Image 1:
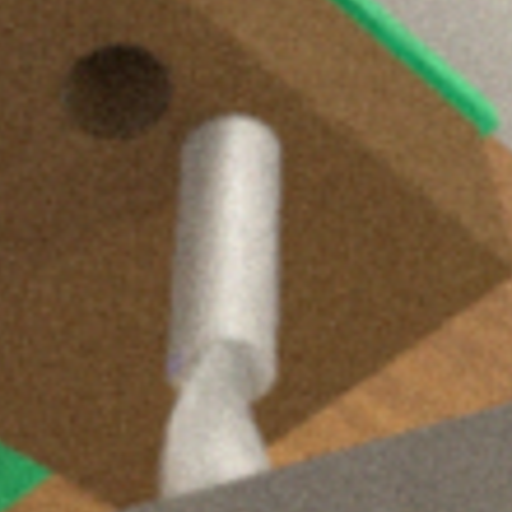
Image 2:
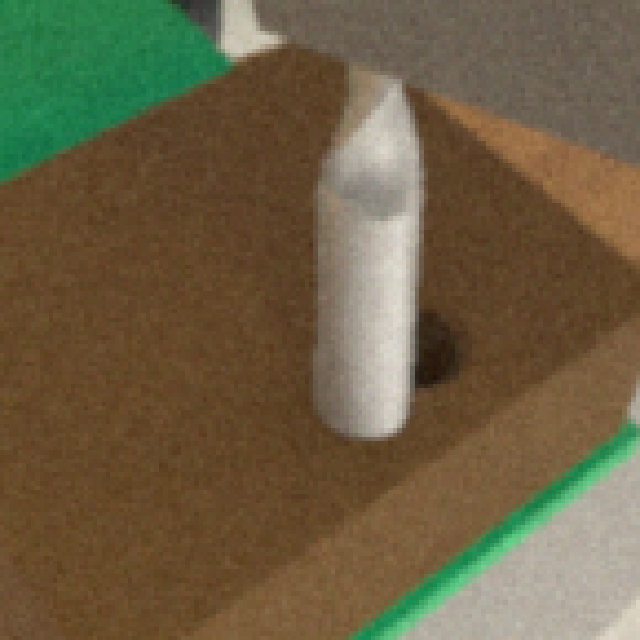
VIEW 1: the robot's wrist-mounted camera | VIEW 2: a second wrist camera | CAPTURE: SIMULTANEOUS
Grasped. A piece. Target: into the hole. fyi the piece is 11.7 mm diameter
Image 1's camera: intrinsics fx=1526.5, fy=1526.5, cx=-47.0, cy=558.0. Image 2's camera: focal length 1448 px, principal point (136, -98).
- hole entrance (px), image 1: (117, 100)
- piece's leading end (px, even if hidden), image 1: (230, 148)
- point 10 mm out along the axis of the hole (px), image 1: (119, 149)
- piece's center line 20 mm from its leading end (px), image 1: (225, 264)
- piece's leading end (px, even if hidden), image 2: (362, 406)
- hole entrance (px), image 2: (411, 340)
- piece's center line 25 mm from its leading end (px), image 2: (367, 261)
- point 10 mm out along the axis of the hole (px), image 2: (420, 292)
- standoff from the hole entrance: 2.9 mm
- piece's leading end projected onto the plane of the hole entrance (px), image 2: (360, 420)
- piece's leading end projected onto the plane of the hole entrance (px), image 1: (229, 134)

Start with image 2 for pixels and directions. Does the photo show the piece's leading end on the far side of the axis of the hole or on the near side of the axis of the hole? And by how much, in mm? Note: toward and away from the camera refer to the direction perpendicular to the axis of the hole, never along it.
14.4 mm to the near side

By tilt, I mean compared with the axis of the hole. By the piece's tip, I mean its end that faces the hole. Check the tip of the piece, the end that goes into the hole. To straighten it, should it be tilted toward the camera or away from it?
Away from it

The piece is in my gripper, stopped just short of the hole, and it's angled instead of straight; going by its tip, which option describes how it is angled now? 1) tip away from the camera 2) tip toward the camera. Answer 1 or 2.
2

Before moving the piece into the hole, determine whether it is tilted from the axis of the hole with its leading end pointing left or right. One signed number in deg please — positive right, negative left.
+5

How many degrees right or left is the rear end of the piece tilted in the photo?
5° left.

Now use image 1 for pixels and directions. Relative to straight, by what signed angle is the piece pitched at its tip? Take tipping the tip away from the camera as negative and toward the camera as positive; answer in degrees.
+4°

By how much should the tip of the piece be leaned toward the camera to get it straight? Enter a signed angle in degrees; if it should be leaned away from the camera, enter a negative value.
-4°

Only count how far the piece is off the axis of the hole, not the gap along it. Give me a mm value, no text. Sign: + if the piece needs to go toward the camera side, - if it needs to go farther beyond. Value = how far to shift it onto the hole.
7.3
